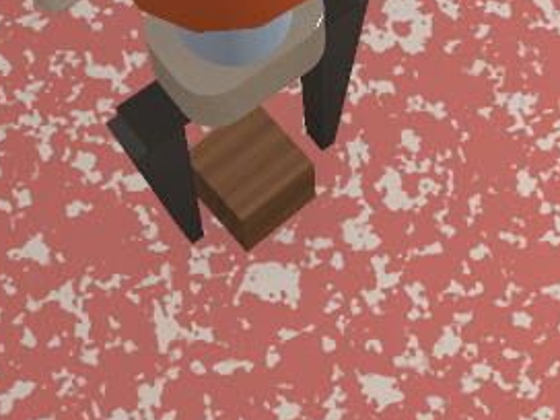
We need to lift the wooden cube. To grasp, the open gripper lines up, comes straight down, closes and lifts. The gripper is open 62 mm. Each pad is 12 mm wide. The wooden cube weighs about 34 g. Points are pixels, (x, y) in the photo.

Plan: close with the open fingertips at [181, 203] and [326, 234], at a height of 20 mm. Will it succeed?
No
